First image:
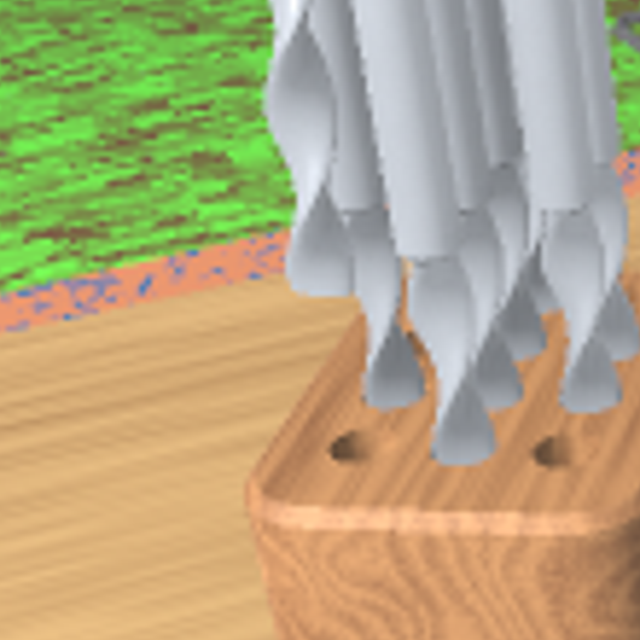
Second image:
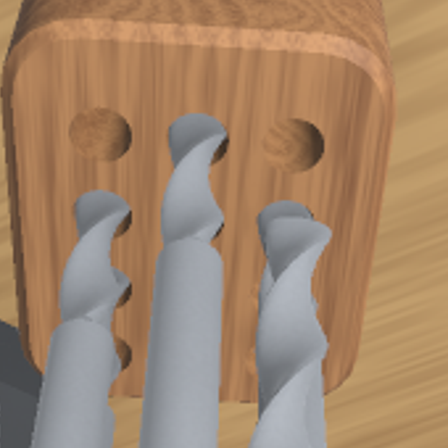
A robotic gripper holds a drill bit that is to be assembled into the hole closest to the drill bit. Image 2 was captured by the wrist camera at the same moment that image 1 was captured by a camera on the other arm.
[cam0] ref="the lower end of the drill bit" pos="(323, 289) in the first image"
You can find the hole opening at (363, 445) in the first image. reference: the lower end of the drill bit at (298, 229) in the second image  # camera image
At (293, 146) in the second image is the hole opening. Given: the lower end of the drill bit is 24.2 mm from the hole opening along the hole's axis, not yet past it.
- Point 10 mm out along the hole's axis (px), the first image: (350, 378)
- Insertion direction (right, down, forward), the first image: [0.06, 0.86, 0.51]
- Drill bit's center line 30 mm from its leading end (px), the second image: (288, 397)
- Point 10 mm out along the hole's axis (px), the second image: (294, 186)
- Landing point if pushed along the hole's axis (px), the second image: (294, 127)
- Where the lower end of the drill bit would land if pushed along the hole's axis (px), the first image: (356, 457)

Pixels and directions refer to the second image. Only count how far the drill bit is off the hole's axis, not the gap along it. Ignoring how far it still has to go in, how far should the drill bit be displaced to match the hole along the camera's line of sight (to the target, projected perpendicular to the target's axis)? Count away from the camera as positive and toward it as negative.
+3.0 mm

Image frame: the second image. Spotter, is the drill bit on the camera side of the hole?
Yes

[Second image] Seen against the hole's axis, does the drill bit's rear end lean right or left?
Left

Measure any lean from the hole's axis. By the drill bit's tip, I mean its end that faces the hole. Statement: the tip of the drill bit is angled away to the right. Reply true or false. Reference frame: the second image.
true
